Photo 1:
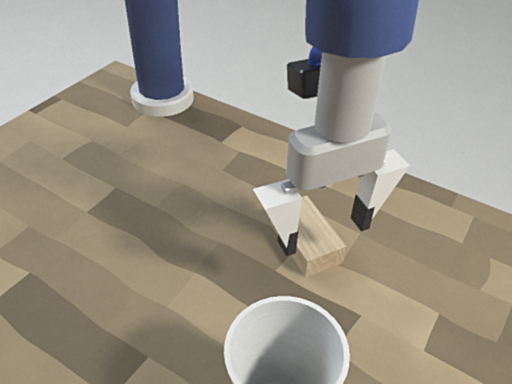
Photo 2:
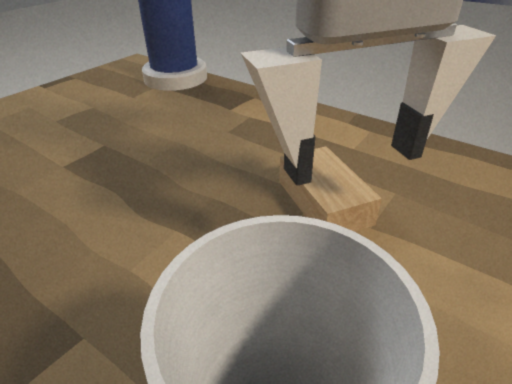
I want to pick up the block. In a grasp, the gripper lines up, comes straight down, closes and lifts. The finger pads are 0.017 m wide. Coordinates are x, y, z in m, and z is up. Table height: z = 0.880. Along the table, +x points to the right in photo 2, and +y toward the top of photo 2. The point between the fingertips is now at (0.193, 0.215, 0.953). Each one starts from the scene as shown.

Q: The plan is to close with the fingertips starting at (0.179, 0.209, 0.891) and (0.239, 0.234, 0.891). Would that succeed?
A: No.

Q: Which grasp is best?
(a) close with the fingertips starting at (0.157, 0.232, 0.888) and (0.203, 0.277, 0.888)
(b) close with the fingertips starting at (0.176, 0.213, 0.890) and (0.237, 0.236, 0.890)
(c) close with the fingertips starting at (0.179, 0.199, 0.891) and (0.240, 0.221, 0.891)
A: (b)

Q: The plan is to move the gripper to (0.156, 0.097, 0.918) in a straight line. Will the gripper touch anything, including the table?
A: Yes.

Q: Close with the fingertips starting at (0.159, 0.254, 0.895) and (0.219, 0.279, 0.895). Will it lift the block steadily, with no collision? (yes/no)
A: yes

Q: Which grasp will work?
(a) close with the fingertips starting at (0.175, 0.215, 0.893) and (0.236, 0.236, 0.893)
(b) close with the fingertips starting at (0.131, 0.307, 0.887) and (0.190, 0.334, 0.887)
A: (a)

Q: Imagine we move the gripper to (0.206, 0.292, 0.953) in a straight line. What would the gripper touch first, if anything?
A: Nothing

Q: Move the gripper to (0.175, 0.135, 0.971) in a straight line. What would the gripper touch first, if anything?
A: The cup
